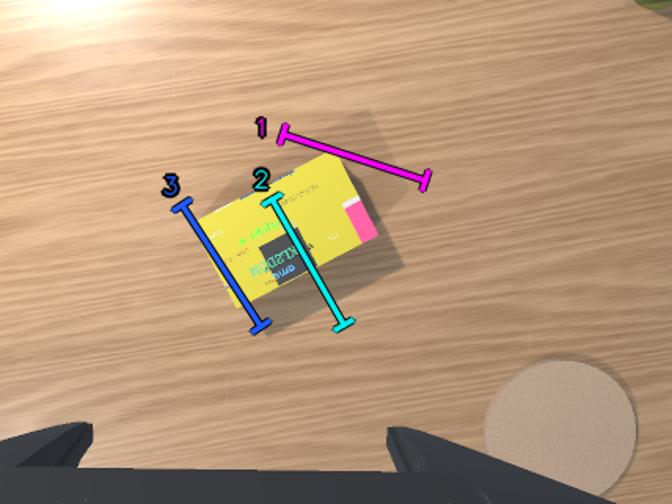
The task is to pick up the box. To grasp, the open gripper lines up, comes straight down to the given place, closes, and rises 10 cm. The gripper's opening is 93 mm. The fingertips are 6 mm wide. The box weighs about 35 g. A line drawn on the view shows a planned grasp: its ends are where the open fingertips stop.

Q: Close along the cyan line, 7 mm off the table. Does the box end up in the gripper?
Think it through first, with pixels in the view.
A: Open fingertips: (272, 199) and (343, 324)
Way in: a finger hits the box at (266, 201).
Answer: No.
